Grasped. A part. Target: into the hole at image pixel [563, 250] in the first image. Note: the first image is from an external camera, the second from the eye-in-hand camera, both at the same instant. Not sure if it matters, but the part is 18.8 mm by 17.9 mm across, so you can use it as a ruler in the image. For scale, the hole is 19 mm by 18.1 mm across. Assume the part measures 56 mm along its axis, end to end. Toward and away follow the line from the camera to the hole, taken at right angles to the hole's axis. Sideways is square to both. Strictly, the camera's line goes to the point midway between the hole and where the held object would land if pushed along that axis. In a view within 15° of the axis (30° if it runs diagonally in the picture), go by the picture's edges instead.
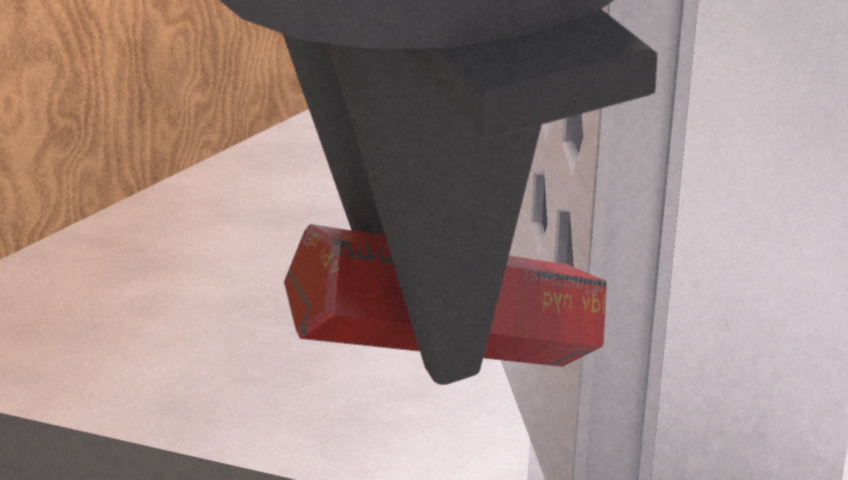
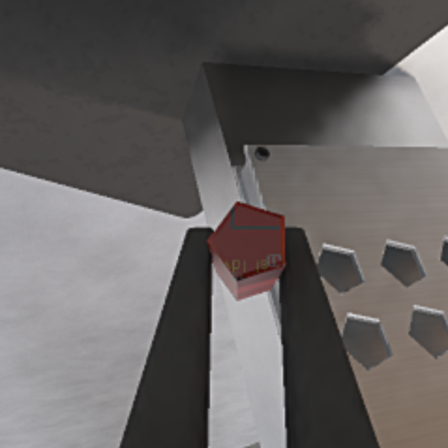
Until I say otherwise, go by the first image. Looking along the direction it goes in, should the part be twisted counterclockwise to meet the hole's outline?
Yes.
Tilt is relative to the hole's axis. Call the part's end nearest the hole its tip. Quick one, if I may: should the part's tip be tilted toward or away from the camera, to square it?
Toward
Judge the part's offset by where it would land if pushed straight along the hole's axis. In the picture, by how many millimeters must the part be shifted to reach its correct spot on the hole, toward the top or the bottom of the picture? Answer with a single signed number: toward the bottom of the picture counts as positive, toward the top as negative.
-13 mm
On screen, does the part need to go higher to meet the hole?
Yes
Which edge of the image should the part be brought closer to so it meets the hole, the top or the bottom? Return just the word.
top
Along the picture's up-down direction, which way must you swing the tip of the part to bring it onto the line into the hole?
Upward
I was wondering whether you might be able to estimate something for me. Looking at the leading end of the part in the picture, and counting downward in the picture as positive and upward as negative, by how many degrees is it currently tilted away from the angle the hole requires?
+7.1°
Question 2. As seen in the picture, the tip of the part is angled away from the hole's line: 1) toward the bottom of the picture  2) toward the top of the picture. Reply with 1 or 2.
1
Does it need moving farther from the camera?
Yes.
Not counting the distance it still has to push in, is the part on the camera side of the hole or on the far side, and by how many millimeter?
On the camera side, 37 mm.
